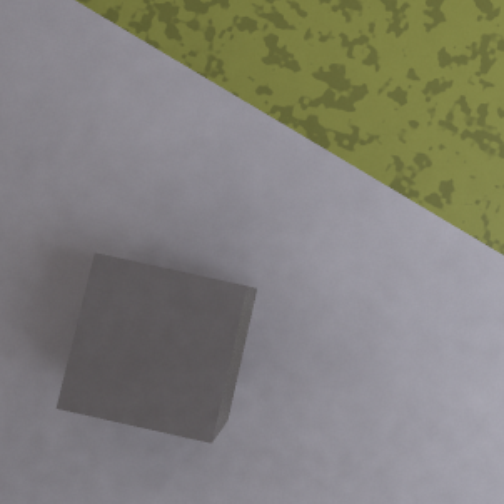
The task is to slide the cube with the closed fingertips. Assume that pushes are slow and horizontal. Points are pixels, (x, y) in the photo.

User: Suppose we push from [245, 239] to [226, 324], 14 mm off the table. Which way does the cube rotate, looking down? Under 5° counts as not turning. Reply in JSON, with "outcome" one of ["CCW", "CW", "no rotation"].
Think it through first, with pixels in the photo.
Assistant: In the photo, it goes mostly down.
The center of mass is at [166, 342]. Projected to the push's height, it's at [172, 341].
The push's line passes right of the center of mass.
Pushing down, right of the center of mass, turns it clockwise.
Answer: {"outcome": "CW"}
